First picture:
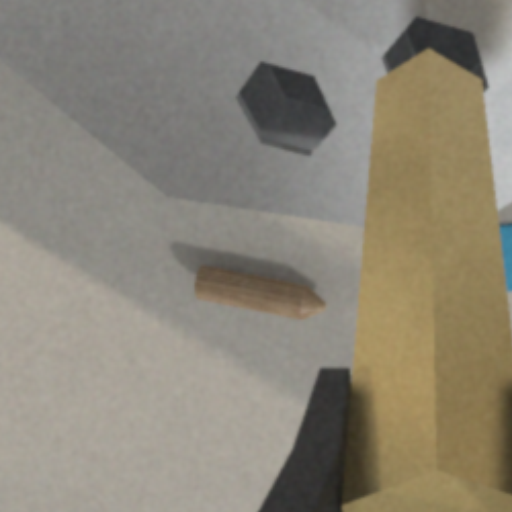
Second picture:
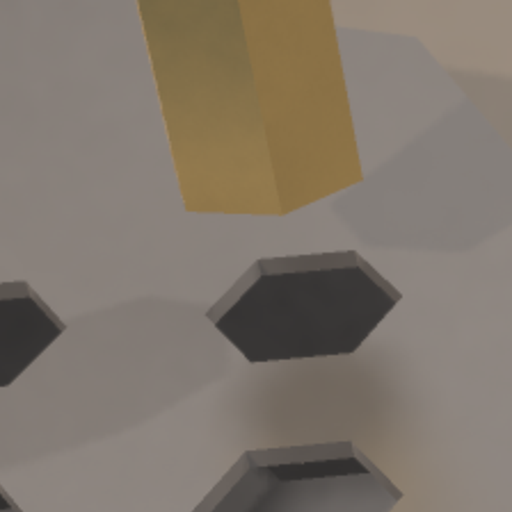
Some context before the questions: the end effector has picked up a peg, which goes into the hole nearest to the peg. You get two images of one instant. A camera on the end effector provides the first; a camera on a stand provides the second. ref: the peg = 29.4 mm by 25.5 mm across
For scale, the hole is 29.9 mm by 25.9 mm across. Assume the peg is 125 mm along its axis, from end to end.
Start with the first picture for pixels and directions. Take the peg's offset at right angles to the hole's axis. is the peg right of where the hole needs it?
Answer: yes
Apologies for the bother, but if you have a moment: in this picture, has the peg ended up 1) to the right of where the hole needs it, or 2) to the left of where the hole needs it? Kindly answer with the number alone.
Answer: 1
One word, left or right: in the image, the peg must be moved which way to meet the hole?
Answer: left
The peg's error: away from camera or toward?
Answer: Toward the camera.
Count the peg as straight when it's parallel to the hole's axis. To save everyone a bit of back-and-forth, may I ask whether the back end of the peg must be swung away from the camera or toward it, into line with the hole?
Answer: Away
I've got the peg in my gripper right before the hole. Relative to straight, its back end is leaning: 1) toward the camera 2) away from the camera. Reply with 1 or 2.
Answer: 1
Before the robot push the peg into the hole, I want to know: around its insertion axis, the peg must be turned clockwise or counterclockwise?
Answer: Counterclockwise
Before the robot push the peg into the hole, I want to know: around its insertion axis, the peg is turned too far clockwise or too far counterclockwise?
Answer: Too far clockwise
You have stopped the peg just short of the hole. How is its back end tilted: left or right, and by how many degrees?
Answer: Right, 8.4°
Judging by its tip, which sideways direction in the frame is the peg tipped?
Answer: Left
